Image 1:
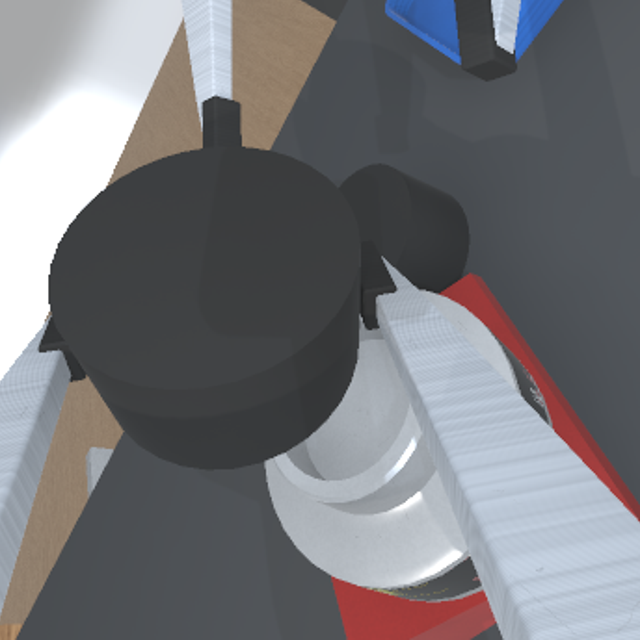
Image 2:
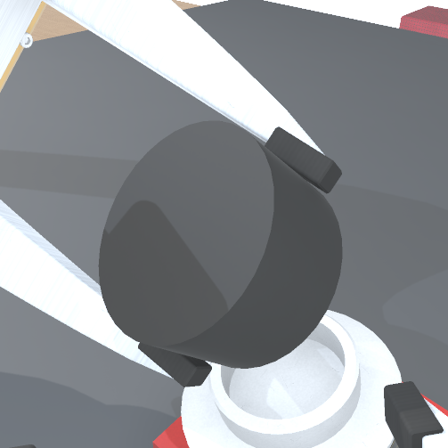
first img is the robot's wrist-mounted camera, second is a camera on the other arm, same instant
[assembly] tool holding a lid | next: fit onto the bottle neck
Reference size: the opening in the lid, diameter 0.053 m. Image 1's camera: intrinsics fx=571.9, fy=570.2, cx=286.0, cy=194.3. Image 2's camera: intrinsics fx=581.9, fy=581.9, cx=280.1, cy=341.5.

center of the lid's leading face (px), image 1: (230, 337)
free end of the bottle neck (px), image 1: (339, 394)
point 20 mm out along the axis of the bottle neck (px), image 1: (294, 367)
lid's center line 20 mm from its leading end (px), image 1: (215, 282)
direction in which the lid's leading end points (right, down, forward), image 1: [0.08, 0.72, 0.69]
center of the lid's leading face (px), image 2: (254, 270)
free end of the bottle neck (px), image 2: (282, 363)
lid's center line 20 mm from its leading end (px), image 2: (208, 246)
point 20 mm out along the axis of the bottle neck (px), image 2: (273, 328)
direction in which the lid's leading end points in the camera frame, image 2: [0.56, 0.21, 0.81]
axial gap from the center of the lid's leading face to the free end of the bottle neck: 44.1 mm
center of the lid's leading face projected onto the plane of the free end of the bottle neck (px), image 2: (277, 359)
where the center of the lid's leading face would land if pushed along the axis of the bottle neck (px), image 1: (340, 403)
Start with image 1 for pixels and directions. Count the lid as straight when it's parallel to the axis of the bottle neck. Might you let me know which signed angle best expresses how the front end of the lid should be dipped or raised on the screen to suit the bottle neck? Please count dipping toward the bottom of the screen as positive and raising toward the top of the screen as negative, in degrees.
-22°
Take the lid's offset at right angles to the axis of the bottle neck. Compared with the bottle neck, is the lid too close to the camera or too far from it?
Too close
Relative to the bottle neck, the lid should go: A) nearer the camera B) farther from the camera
B
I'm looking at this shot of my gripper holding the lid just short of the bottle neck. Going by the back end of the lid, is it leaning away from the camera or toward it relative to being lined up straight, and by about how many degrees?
Toward the camera, 24°
